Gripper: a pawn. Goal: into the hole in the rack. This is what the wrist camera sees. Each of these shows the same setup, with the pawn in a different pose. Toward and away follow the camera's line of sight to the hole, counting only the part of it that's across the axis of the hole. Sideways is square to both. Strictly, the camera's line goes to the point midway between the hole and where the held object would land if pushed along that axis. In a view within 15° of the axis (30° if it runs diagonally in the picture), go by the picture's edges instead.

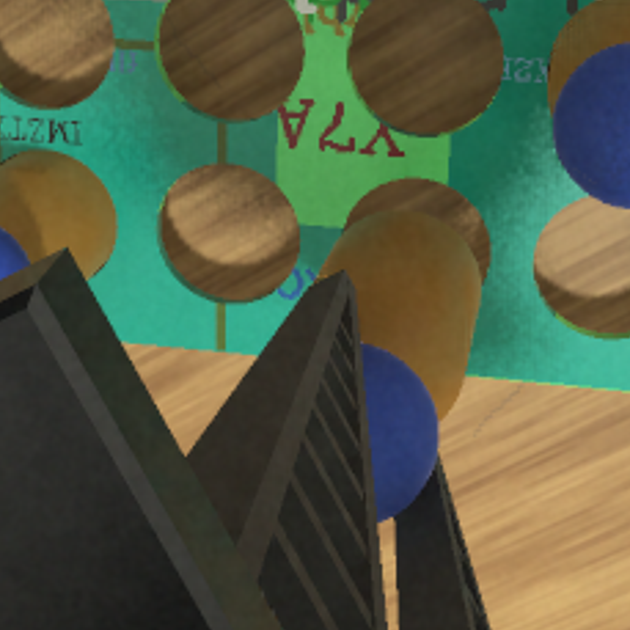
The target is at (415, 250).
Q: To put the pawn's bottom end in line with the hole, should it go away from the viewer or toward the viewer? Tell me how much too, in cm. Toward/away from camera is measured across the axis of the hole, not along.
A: 0.00 cm

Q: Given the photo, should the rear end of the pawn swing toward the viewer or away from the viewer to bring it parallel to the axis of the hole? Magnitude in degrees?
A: 0°
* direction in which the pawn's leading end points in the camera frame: [0.17, -0.29, 0.94]

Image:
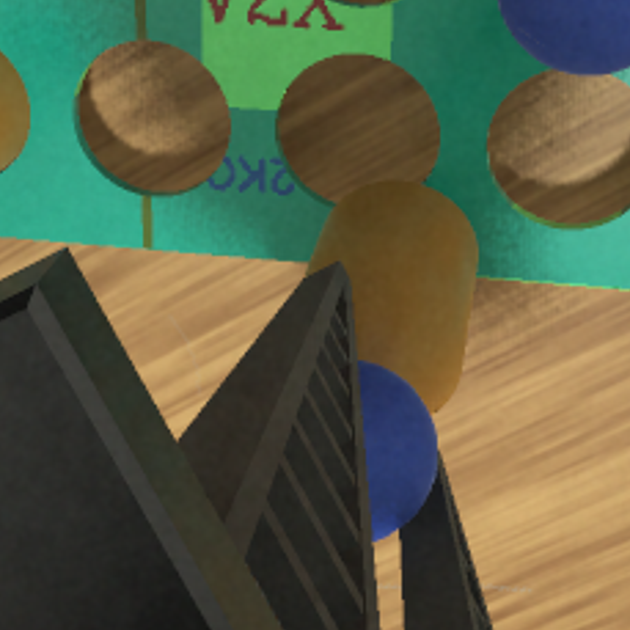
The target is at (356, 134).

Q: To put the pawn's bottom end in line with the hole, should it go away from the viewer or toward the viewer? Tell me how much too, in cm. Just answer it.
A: 1.39 cm toward

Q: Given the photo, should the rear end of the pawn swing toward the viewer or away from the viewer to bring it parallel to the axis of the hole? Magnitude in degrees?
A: 5° toward
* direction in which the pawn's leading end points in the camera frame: [0.15, -0.43, 0.89]

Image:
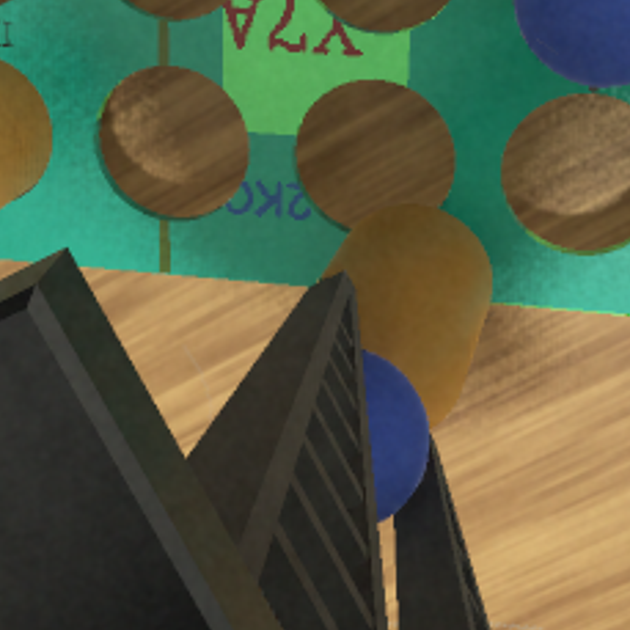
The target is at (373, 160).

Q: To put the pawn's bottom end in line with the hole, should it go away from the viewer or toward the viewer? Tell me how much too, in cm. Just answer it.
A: 1.33 cm toward

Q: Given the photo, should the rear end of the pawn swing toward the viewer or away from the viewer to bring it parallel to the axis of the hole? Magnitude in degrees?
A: 3° toward
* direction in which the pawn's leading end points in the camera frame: [0.22, -0.32, 0.92]

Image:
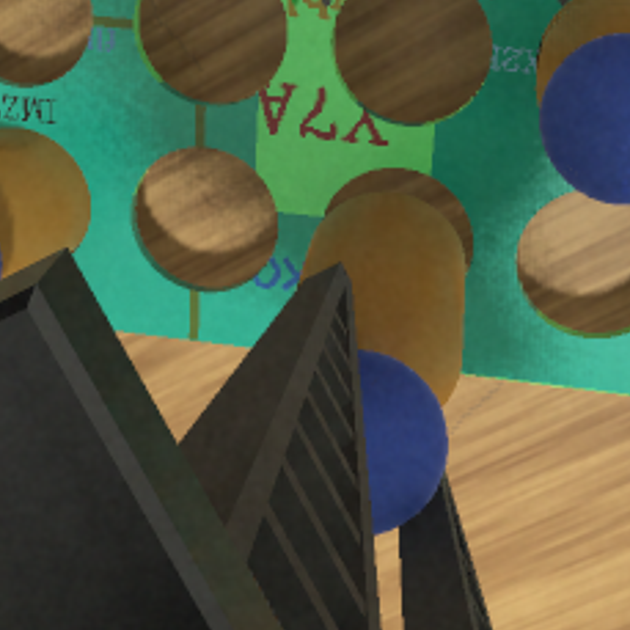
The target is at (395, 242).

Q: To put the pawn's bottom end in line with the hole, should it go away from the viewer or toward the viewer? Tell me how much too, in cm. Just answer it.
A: 0.00 cm

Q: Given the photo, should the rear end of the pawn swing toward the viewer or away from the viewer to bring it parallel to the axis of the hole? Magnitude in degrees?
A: 3° toward
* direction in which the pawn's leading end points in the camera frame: [0.10, -0.36, 0.93]

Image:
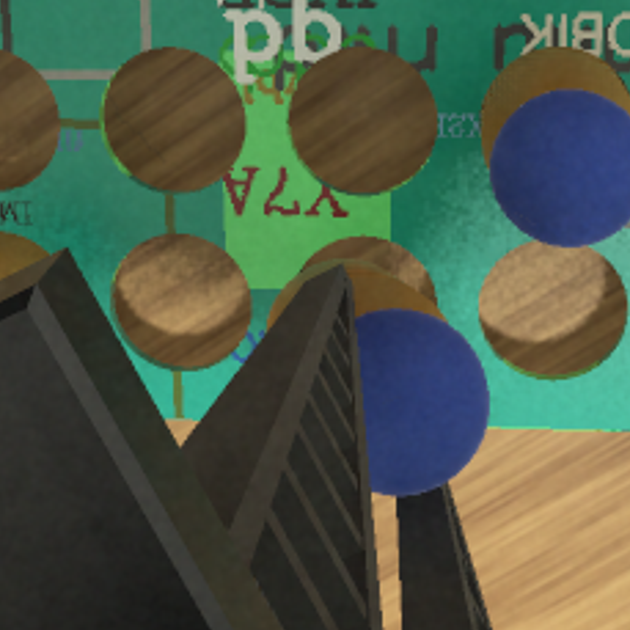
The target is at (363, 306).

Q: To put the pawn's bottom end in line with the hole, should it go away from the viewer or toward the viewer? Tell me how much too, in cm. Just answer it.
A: 0.15 cm away

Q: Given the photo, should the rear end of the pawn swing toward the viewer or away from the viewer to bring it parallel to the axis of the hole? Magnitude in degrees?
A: 14° away
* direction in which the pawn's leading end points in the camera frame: [-0.12, -0.05, 0.99]

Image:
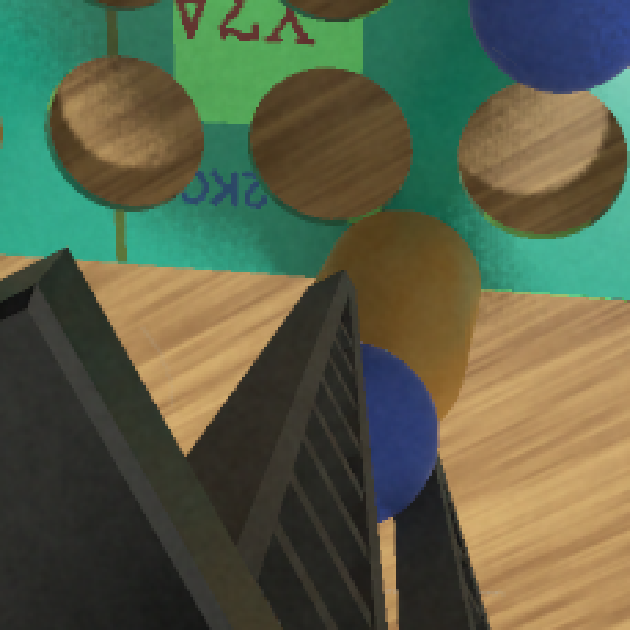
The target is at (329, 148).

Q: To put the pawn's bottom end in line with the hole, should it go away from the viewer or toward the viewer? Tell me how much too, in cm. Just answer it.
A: 1.63 cm toward

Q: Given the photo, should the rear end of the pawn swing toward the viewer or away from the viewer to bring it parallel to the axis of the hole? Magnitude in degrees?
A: 3° away
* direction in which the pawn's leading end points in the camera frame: [0.17, -0.29, 0.94]
